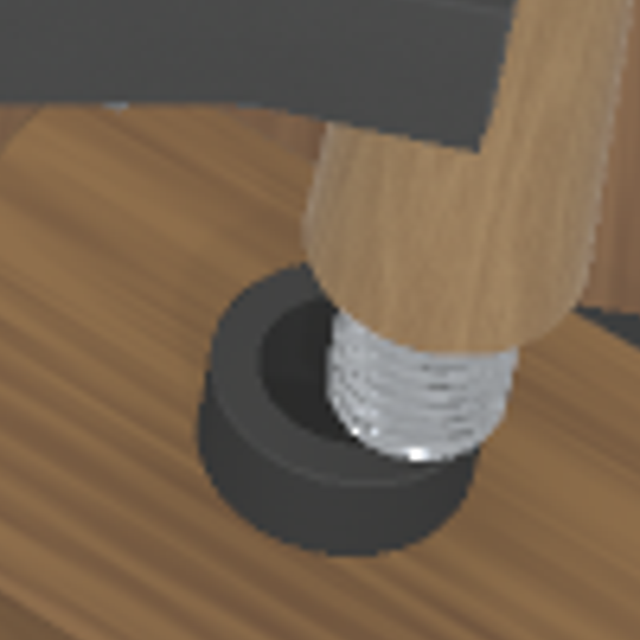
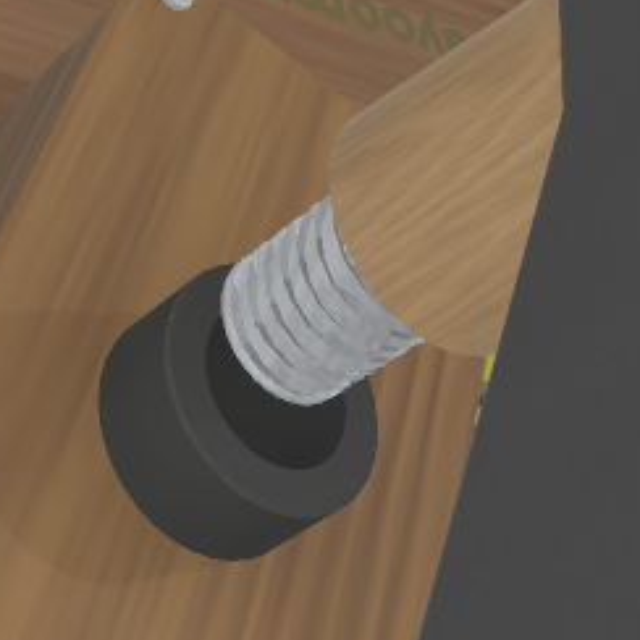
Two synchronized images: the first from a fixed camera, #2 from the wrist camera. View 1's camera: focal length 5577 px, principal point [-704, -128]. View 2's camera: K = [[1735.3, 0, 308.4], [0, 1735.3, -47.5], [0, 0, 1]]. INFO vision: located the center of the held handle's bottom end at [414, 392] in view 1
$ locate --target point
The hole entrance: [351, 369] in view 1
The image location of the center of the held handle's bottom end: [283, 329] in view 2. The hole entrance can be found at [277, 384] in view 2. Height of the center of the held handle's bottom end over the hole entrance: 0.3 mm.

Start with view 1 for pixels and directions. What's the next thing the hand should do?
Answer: Shift the held handle 6 mm left and 1 mm to the far side. Then guide it straight in.
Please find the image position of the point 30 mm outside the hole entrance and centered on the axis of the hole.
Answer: [397, 159]
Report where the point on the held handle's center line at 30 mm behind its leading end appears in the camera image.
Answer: [458, 182]
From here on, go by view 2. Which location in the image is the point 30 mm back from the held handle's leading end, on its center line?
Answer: [498, 184]
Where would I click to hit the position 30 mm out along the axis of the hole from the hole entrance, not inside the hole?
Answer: [495, 236]
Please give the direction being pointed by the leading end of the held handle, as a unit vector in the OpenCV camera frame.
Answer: [-0.62, 0.54, 0.57]
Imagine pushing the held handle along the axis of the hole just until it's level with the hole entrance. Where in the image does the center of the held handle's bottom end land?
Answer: [281, 330]
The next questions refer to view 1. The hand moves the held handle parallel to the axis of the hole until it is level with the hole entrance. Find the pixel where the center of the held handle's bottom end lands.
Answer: [414, 394]
